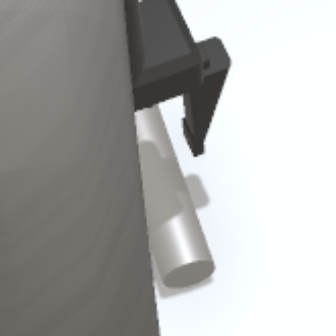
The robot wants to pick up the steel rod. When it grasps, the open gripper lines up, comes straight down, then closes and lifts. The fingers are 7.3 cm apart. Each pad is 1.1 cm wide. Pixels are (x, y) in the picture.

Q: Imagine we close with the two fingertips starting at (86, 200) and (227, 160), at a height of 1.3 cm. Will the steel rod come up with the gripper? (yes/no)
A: yes
